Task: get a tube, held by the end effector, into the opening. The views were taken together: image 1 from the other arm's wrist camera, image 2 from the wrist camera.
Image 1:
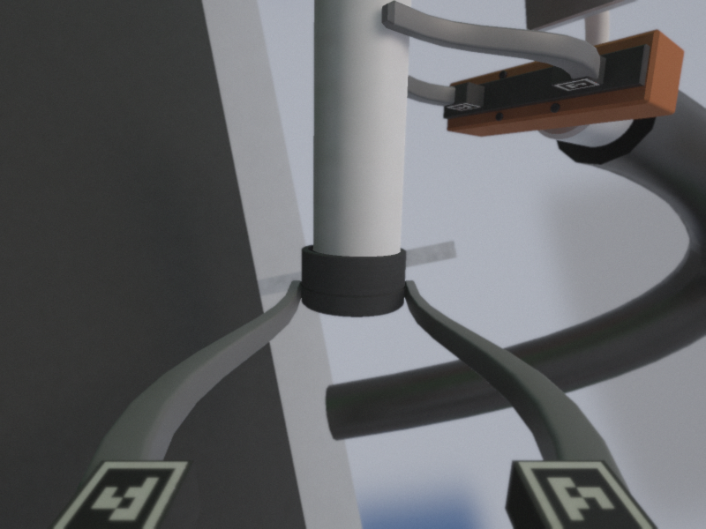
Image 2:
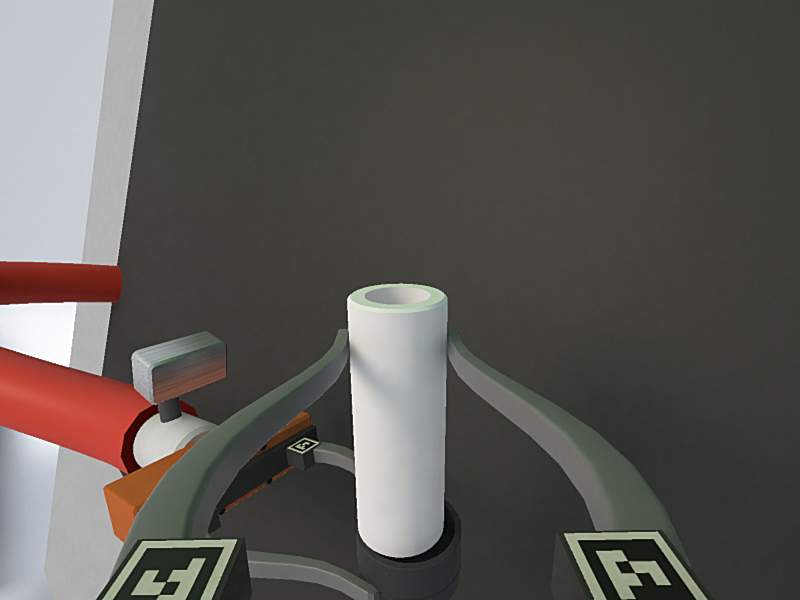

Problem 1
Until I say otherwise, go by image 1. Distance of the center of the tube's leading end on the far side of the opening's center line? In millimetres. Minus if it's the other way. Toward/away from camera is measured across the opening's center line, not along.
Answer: -3.4
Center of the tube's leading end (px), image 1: [356, 249]
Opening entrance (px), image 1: [353, 248]
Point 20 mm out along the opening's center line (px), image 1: [354, 202]
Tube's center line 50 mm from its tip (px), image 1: [359, 127]
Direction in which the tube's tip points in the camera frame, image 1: [-0.02, 0.98, 0.18]
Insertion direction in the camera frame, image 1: [-0.02, 0.98, 0.18]
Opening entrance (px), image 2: [408, 523]
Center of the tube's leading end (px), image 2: [400, 521]
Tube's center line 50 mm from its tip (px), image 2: [399, 419]
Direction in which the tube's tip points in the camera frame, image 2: [0.01, 0.96, 0.28]
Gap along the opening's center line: 0.2 mm
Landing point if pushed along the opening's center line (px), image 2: [400, 522]
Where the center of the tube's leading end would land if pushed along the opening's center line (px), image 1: [356, 250]
